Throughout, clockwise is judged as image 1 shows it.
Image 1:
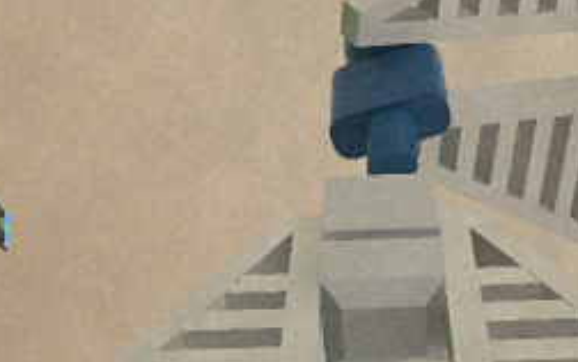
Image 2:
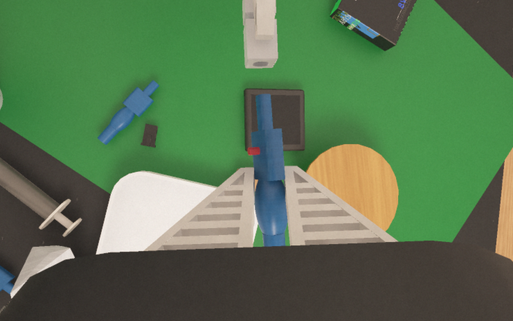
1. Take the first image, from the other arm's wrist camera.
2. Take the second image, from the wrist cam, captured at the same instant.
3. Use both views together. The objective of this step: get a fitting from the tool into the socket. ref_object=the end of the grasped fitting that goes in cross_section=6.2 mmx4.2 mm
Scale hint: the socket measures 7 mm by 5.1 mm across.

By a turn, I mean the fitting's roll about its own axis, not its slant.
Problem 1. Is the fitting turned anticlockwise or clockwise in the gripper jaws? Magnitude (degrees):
anticlockwise, 23 degrees
